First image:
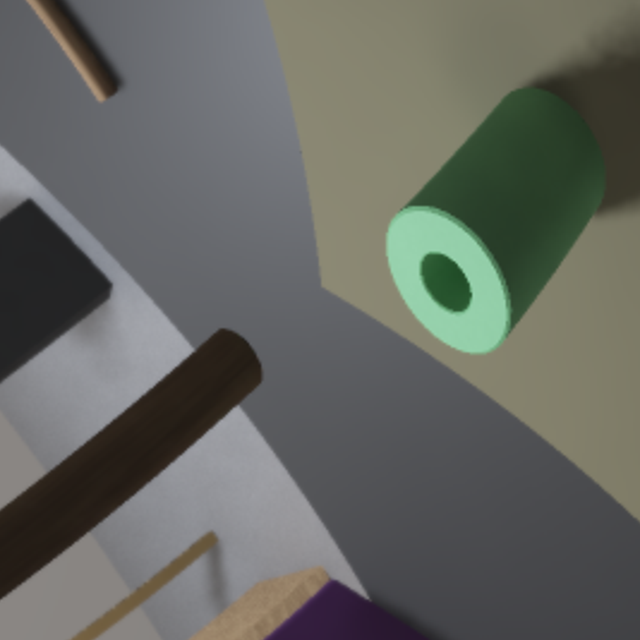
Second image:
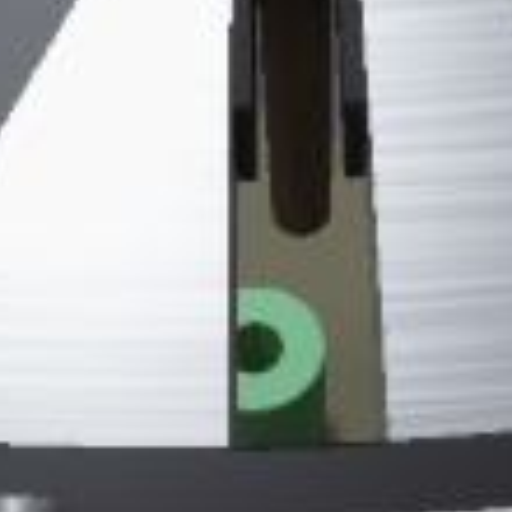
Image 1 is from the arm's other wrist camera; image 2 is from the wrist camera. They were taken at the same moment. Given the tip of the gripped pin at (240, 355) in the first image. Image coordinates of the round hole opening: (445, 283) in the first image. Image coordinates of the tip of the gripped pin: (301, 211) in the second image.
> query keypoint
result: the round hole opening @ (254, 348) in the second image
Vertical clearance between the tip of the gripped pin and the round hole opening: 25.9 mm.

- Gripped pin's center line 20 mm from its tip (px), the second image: (299, 136)
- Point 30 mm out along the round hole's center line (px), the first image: (278, 452)
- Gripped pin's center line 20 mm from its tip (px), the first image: (98, 477)
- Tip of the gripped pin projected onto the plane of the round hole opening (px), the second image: (303, 294)
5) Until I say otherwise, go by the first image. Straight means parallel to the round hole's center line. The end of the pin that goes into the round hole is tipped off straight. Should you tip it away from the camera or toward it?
toward
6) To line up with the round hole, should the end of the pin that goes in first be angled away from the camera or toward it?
toward
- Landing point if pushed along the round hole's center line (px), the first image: (381, 223)
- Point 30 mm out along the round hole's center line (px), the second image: (244, 257)
